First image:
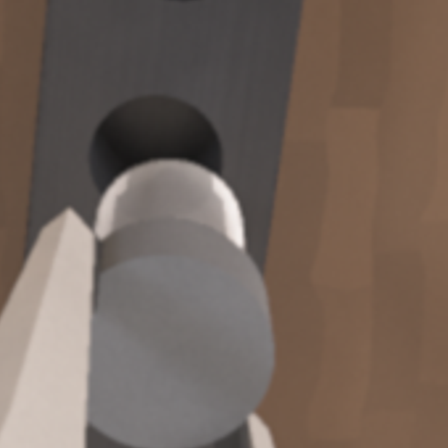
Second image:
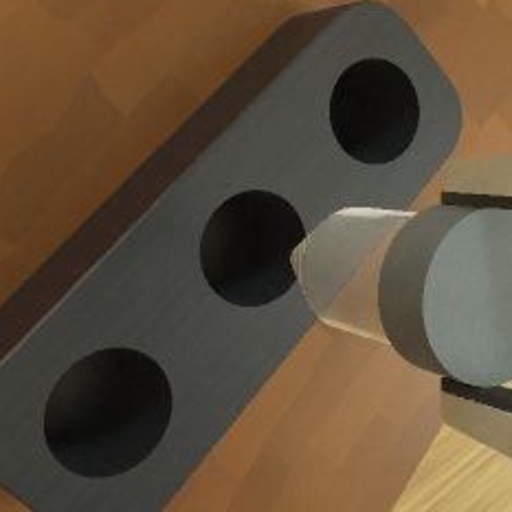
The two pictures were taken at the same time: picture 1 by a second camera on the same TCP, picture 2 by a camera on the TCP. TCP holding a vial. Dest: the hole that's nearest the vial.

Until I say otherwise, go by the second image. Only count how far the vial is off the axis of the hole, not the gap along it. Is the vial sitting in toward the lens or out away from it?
out
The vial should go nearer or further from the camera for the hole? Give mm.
Nearer, 2.9 mm.
